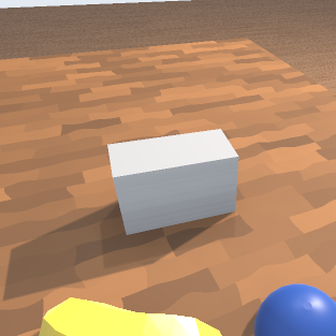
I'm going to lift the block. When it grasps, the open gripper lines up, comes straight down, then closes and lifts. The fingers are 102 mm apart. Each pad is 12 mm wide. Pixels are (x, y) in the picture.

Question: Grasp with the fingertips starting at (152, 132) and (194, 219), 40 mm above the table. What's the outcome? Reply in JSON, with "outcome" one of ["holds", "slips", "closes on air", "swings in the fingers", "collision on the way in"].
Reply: {"outcome": "holds"}
